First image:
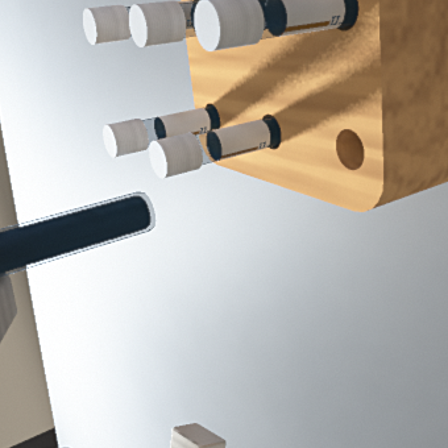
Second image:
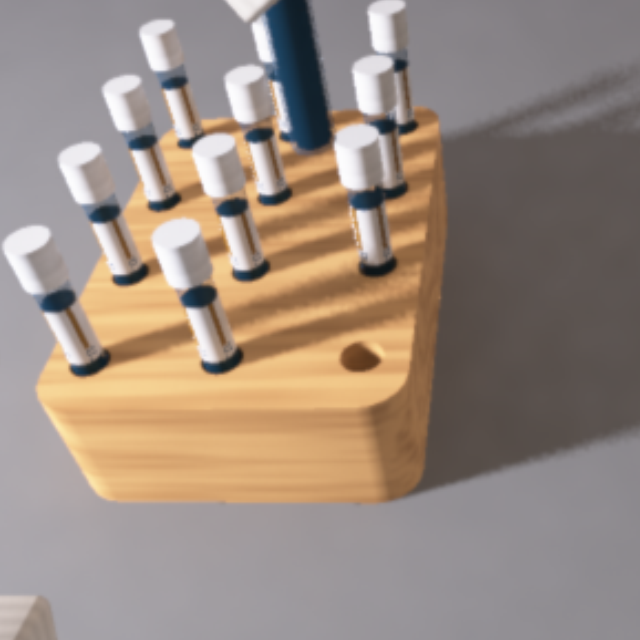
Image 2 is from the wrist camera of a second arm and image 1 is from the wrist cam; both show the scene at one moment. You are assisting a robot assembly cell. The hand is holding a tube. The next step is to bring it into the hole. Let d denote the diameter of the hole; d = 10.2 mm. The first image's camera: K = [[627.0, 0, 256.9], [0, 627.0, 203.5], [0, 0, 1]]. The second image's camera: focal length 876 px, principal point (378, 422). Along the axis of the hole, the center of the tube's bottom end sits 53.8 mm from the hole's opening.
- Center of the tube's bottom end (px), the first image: (147, 210)
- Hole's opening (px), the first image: (349, 149)
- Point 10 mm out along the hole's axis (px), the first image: (317, 158)
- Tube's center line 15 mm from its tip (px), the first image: (74, 231)
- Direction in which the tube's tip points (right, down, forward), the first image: [0.82, -0.26, 0.51]
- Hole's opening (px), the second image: (361, 356)
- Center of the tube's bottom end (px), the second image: (314, 144)
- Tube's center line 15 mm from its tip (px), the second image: (298, 64)
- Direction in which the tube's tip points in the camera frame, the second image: [0.13, 0.67, 0.73]
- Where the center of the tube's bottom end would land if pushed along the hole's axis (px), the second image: (358, 358)
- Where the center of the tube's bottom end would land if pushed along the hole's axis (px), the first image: (348, 152)
